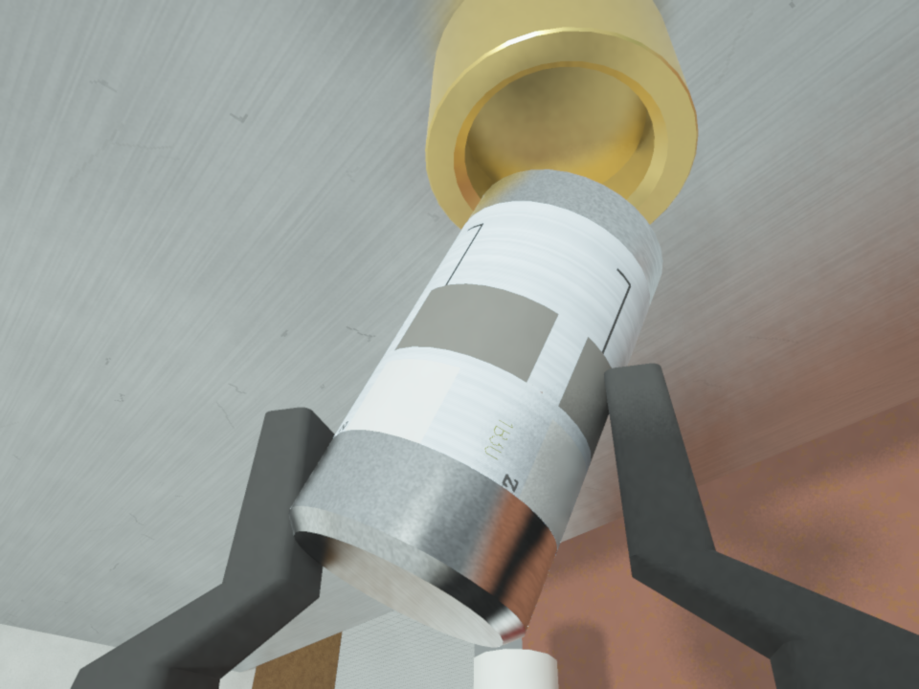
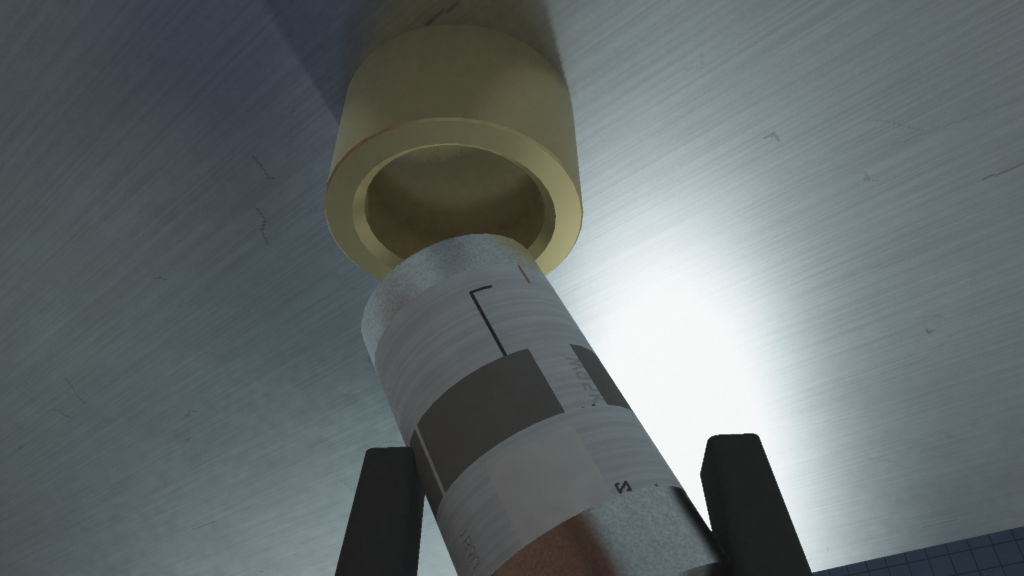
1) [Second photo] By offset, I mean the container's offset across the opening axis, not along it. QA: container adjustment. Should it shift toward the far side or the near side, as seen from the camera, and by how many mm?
Far side, 1.6 mm

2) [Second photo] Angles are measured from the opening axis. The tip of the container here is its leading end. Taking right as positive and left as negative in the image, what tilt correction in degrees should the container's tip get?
24°

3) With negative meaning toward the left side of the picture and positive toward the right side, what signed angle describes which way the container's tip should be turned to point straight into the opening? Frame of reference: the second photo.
+24°

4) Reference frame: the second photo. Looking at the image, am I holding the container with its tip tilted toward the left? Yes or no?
Yes

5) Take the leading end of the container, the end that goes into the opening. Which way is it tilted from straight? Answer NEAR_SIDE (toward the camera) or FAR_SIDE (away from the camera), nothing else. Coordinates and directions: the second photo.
FAR_SIDE

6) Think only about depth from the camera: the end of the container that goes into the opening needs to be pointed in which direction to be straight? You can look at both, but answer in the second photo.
Toward the camera
